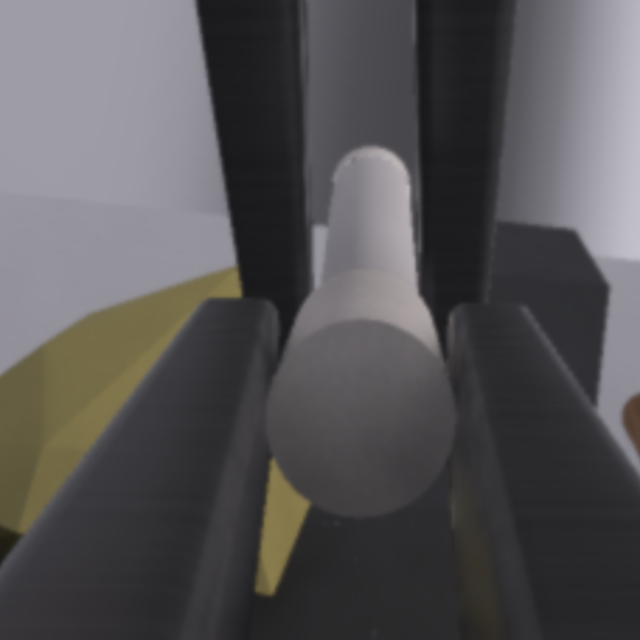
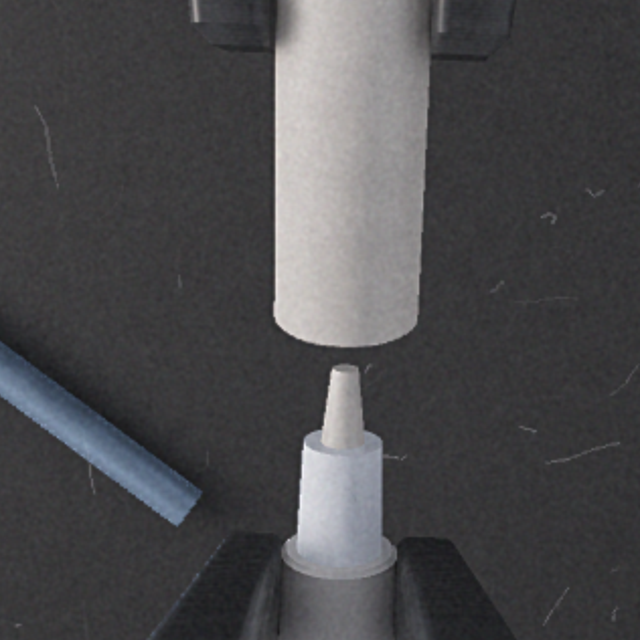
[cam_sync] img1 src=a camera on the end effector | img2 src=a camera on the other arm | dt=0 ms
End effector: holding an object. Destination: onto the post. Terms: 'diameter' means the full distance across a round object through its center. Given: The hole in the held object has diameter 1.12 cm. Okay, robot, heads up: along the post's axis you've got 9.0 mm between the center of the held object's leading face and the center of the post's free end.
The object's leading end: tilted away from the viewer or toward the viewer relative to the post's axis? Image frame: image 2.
Away

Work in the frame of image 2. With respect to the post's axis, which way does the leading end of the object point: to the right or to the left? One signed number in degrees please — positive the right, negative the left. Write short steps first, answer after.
Leading end at (346, 317)
30 mm back along its center line: (353, 31)
If it were straight, that would be at (356, 26)
The difference has a component of 2.1 px to the left
At about 10.27 px/mm, that's 2.1 / 10.27 = 0.2 mm
Its back end leans asin(0.2 / 30) = 0° that way
Final answer: 0

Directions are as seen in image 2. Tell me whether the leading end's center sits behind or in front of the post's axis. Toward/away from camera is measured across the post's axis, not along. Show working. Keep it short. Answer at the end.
Image 2: leading end at (346, 317), post at (345, 368)
Image 1: leading end at (363, 342), post at (366, 422)
Let g be the gap along the axis, d the offset away from image 2's camera, and s the offset to the right in image 2
s ≈ -0.1 mm
In image 2 it looks 5.2 mm out along the axis: 0.96 g + 0.3 d = 5.2
In image 1 it looks -7.9 mm out along the axis: 0.33 g + 0.94 d + 0.04 s = -7.9
Solving: g = 9.0 mm, d = -11.6 mm
Final answer: In front
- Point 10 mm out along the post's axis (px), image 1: (366, 456)
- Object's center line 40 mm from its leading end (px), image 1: (361, 408)
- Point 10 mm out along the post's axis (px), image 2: (348, 284)
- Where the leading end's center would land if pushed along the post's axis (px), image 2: (343, 400)
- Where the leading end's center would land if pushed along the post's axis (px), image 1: (364, 317)
